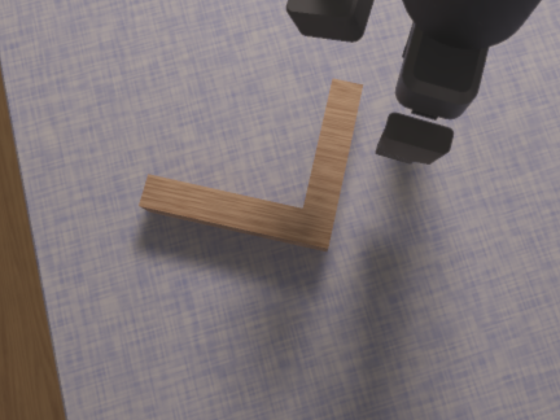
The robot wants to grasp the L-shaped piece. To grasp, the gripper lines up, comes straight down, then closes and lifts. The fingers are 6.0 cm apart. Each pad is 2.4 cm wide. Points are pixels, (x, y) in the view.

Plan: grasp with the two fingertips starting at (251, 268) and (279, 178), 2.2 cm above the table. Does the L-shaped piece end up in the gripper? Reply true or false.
true
